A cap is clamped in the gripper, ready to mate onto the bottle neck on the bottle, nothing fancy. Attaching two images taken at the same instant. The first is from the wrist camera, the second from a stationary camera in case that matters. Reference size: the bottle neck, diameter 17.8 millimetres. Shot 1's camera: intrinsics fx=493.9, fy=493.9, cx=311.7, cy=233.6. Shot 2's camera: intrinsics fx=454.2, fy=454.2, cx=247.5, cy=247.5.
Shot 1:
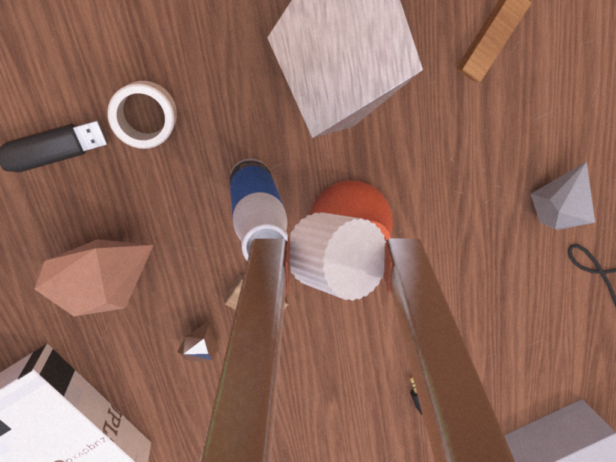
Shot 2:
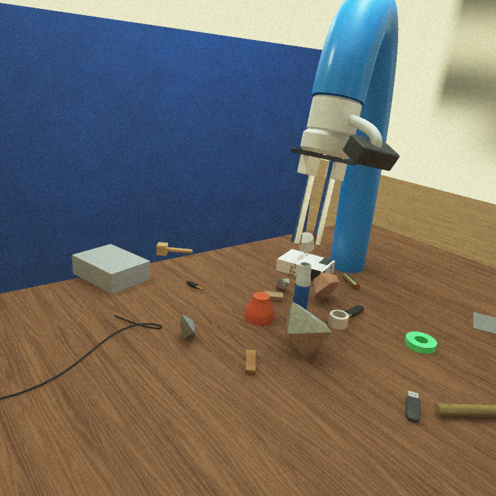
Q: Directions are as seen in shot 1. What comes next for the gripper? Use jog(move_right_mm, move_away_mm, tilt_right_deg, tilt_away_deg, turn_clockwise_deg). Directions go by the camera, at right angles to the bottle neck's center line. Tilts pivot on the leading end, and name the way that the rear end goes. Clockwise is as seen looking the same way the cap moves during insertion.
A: jog(-15.9, 8.6, -26, 5, 0)
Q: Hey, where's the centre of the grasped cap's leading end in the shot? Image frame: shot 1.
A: (318, 249)
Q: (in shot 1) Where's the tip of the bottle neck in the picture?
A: (266, 247)
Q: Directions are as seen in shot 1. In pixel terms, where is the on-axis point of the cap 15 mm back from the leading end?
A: (348, 257)
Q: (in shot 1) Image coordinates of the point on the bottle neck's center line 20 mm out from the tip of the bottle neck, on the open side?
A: (271, 270)
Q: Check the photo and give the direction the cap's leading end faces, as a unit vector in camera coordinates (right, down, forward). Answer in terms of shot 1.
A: [-0.55, -0.12, 0.83]
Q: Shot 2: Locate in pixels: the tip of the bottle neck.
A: (305, 264)
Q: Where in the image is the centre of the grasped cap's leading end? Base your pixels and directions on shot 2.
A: (306, 247)
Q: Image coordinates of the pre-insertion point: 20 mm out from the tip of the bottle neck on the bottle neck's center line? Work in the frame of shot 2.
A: (307, 251)
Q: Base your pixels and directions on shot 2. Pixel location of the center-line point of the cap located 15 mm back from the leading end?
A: (305, 239)
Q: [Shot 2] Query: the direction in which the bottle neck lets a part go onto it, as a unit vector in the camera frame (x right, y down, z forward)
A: [-0.08, 0.93, 0.36]
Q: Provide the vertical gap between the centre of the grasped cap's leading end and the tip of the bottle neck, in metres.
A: 0.0341 m
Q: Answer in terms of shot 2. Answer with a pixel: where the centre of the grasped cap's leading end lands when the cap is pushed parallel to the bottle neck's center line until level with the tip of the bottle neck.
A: (303, 268)
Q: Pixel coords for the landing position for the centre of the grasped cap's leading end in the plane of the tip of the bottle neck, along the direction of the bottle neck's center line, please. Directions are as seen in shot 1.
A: (300, 212)
